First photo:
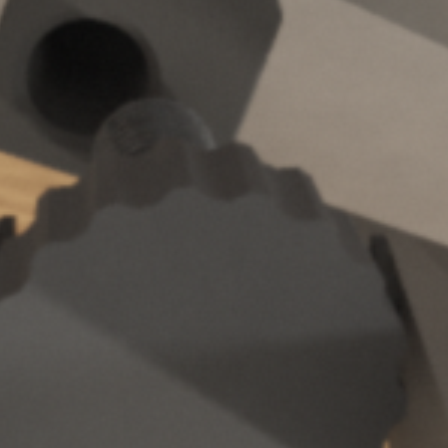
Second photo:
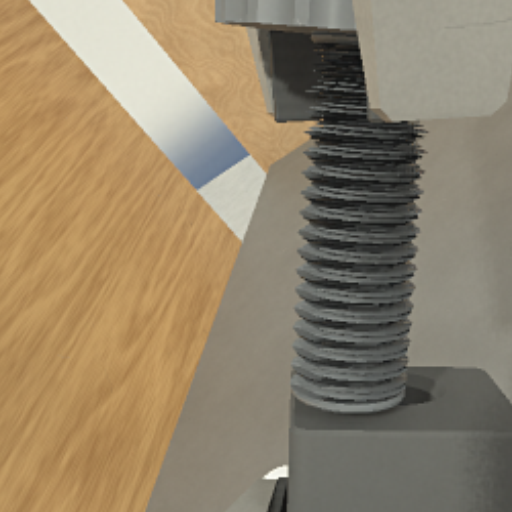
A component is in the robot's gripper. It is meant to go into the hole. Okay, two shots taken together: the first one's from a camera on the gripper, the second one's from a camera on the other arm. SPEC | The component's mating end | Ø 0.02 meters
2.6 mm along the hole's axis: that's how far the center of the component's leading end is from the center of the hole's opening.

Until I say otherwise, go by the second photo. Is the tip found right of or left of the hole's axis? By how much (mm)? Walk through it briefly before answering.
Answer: Tip at (347, 393), hole at (381, 386)
Gap along the axis ≈ 2.6 mm
Pushed straight in, it lands at (347, 408)
Its miss has a component of 33.0 px left
Scale that way ≈ 5.63 px/mm
Offset = 33.0 / 5.63 = 5.9 mm
=> Left, 5.9 mm
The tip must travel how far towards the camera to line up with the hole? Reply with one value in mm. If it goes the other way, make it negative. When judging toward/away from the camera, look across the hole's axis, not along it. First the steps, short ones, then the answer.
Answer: The second photo: tip at (347, 393), hole at (381, 386)
The first photo: tip at (153, 152), hole at (86, 81)
Let g be the gap along the axis, d the offset away from the second photo's camera, and s the offset to the right in the second photo
s ≈ -5.9 mm
In the second photo it looks -1.4 mm out along the axis: 0.96 g + 0.26 d = -1.4
In the first photo it looks 13.3 mm across the axis (right is positive): -0.99 d + 0.17 s = 13.3
Solving: g = 2.5 mm, d = -14.4 mm
=> -14.4
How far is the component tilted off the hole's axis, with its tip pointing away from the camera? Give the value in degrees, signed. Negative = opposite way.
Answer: 5
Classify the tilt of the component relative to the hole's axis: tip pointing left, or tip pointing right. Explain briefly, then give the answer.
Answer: Tip at (347, 393)
30 mm back along its center line: (360, 219)
If it were straight, that would be at (354, 216)
The difference has a component of 6.3 px right
At about 6.15 px/mm, that's 6.3 / 6.15 = 1.0 mm
Its back end leans asin(1.0 / 30) = 2° that way, so its tip points left
=> Left
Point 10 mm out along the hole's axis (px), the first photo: (81, 100)
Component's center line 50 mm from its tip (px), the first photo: (177, 292)
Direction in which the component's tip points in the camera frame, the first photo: [-0.10, -0.20, 0.97]
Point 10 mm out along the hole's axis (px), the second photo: (383, 334)
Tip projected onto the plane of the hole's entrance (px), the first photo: (153, 146)
